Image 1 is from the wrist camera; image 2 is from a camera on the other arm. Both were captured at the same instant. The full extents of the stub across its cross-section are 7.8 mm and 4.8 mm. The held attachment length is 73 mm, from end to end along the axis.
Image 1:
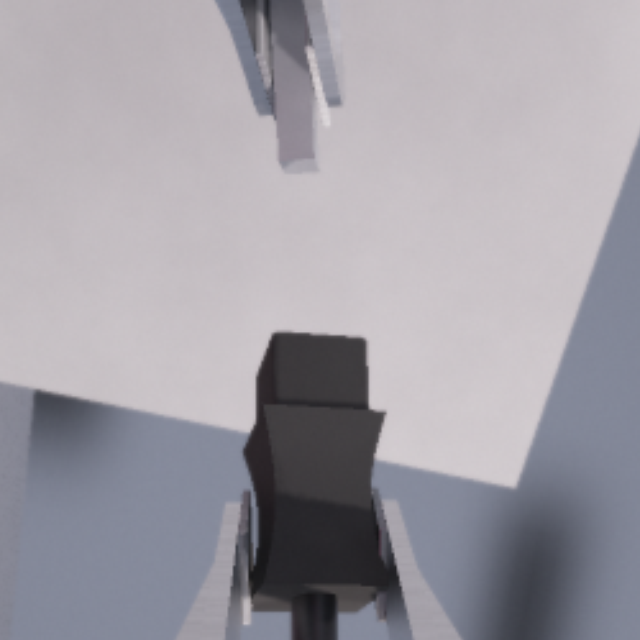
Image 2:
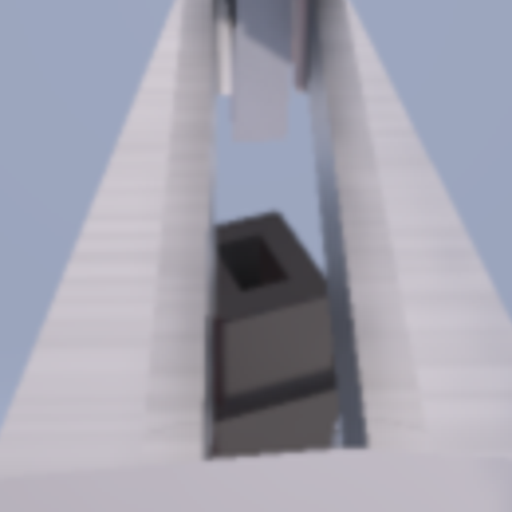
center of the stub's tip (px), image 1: [299, 166]
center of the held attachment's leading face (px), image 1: [309, 357]
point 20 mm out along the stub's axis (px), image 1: [307, 315]
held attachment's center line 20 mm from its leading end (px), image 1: [311, 496]
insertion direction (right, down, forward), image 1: [-0.05, -0.99, -0.08]
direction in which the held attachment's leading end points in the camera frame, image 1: [-0.01, -0.96, 0.26]
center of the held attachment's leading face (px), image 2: [250, 262]
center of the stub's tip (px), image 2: [256, 107]
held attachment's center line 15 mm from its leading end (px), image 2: [251, 375]
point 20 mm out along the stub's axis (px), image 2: [251, 229]
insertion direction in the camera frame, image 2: [0.01, -0.68, -0.73]
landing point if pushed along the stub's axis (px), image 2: [256, 108]
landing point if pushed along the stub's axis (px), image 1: [299, 166]
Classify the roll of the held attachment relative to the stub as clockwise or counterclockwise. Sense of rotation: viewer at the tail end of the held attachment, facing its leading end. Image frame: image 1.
clockwise
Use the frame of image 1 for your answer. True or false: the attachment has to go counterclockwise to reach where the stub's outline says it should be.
True.
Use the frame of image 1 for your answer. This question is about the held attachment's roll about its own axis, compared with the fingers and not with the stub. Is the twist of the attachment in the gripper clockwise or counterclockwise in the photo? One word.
clockwise
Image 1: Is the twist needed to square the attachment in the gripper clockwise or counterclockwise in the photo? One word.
counterclockwise
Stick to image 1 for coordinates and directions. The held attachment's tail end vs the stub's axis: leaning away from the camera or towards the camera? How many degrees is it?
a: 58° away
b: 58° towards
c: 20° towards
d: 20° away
c
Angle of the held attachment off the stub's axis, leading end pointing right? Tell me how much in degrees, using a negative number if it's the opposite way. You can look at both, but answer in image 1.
2
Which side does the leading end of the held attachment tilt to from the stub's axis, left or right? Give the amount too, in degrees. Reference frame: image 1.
2° right
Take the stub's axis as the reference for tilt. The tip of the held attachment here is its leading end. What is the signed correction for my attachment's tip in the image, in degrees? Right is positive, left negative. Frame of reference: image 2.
2°
